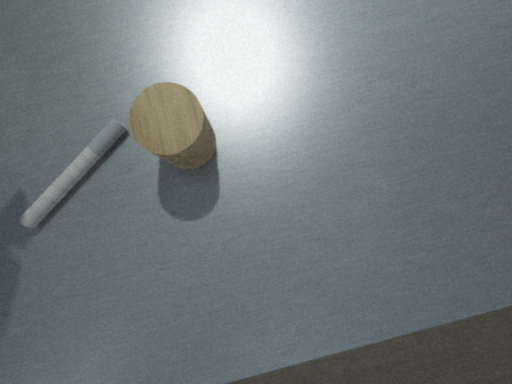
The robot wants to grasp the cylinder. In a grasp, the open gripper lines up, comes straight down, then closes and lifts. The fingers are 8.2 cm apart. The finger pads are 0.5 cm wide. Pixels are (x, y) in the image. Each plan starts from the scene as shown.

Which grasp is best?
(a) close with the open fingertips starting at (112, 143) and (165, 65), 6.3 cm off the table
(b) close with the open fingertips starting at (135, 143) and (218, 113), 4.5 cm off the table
(b)

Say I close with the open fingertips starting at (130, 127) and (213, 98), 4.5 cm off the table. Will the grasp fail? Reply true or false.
false

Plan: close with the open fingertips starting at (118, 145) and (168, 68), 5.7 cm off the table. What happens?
It slips out as the fingers close.

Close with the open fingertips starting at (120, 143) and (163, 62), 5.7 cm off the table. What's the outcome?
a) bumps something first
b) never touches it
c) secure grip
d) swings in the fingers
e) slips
e

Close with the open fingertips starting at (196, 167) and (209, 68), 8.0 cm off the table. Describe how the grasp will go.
The fingers miss it, and close on air.

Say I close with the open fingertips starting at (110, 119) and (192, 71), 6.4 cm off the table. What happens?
It slips out as the fingers close.

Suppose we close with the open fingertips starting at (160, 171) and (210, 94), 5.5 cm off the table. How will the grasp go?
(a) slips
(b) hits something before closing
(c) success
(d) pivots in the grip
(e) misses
c

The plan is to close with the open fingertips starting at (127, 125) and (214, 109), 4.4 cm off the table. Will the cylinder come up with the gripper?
Yes.

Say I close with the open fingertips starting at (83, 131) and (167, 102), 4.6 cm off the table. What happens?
A finger hits the cylinder on the way in.

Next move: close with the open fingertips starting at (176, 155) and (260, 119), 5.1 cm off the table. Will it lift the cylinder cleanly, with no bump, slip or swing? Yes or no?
No

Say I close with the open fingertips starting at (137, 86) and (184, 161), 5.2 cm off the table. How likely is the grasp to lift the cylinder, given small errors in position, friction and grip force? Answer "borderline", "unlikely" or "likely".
likely
